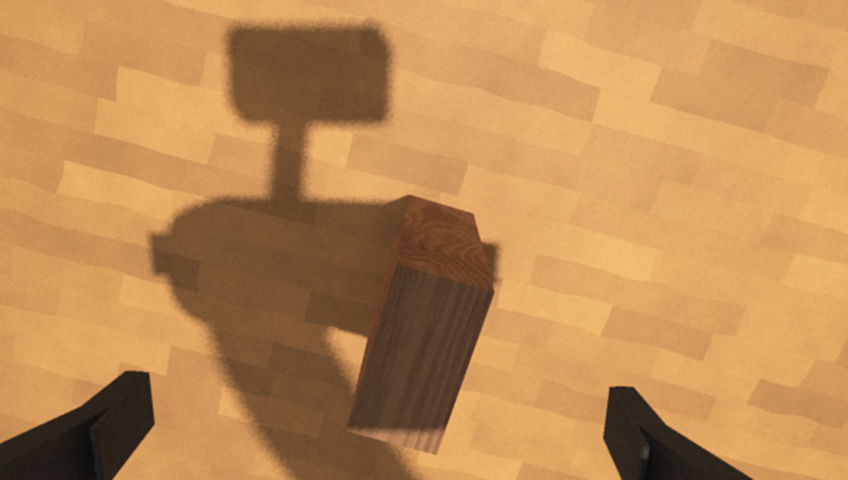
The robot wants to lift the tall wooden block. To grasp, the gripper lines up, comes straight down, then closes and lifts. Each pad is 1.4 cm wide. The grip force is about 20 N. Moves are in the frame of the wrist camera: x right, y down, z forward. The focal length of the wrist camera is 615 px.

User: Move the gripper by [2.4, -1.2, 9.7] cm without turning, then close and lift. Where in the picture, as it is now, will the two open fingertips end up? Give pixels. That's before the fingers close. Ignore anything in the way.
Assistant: [323, 303] and [592, 311]

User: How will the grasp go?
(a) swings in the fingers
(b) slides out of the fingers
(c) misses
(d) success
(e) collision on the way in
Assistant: d
